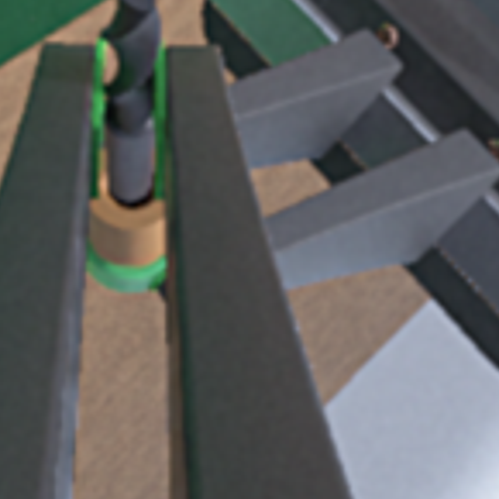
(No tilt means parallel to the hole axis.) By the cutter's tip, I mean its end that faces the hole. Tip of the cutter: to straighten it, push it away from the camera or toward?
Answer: Toward
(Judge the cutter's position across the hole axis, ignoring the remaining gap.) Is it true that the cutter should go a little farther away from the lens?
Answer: Yes
